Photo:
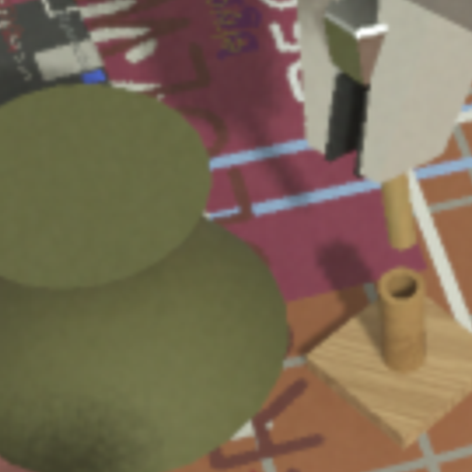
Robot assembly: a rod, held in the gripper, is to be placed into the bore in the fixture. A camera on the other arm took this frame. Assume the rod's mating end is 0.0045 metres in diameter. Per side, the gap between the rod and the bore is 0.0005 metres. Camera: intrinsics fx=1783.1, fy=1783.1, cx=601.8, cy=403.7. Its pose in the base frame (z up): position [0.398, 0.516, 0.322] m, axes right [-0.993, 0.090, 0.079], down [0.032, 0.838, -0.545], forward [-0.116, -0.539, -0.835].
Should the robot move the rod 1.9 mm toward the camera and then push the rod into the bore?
No. That move goes the wrong way. Tilt the rod's upper end 4° right and 4° toward the camera, pivoting on its tip. Shift the rod 1.9 mm away from the camera. Then slide it straight in.
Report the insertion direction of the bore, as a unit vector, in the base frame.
[0.00, 0.00, -1.00]
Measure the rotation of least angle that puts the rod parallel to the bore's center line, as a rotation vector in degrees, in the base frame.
[-4, -4, 0]
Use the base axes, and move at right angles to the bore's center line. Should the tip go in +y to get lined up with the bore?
no
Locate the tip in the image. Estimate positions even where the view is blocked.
[402, 239]
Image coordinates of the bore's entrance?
[402, 286]
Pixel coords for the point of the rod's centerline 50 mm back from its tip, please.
[370, 7]
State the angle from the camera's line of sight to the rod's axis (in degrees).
42°
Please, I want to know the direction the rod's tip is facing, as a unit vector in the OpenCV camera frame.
[0.00, 0.60, 0.80]
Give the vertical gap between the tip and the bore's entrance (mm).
15.7 mm
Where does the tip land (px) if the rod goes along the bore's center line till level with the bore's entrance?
[403, 295]
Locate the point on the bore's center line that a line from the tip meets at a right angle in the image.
[400, 230]
